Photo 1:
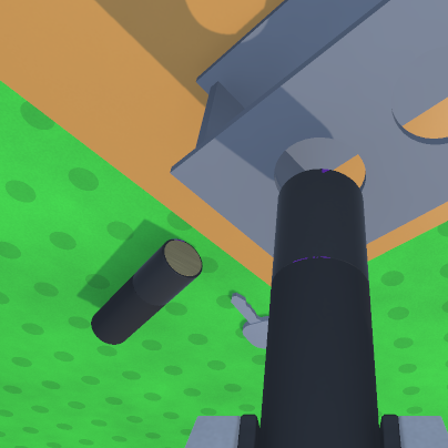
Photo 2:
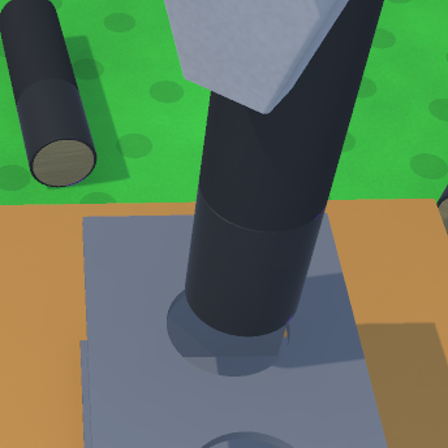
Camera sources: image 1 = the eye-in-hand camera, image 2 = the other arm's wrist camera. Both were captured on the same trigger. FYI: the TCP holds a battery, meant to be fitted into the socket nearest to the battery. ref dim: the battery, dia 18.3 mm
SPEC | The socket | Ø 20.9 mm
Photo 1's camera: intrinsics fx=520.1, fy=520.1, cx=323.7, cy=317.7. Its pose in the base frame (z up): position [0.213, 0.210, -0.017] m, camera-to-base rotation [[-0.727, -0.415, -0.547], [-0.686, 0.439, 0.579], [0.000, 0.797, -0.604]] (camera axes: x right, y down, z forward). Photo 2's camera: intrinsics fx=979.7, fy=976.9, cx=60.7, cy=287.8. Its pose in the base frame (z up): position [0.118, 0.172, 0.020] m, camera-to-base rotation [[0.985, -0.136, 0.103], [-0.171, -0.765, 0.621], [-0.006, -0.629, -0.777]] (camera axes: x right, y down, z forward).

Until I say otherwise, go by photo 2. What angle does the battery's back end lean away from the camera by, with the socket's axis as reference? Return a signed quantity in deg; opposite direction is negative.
0.1
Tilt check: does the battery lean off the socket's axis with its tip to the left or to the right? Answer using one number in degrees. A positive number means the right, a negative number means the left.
0.5
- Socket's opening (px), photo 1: [320, 177]
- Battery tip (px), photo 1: [320, 202]
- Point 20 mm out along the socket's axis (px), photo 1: [319, 240]
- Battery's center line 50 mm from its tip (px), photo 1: [319, 416]
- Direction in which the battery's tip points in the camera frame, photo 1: [0.00, -0.80, 0.60]
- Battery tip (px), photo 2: [241, 292]
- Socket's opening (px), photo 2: [227, 325]
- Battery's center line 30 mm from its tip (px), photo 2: [269, 156]
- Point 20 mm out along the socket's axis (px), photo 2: [244, 248]
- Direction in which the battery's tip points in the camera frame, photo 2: [0.01, 0.63, 0.77]
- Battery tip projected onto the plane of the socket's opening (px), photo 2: [233, 329]
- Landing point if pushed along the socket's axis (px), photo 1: [320, 173]
